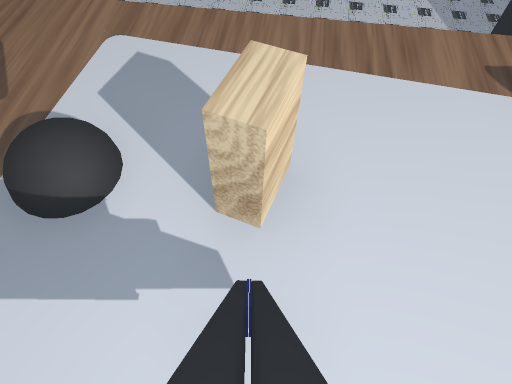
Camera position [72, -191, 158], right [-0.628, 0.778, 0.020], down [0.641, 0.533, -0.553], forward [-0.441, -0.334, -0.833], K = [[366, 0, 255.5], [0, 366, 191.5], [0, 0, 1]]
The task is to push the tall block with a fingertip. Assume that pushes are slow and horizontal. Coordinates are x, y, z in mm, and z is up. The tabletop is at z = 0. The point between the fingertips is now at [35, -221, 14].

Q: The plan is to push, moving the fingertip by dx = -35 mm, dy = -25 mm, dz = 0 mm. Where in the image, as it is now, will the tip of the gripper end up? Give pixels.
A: [254, 202]

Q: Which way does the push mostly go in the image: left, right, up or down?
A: up

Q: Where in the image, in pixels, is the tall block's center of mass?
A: [256, 143]

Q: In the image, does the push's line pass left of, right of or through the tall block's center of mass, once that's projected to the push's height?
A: Through it

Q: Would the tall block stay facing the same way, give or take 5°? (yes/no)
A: yes

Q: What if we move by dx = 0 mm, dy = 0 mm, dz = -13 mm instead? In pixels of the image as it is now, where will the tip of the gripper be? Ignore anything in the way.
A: [248, 302]
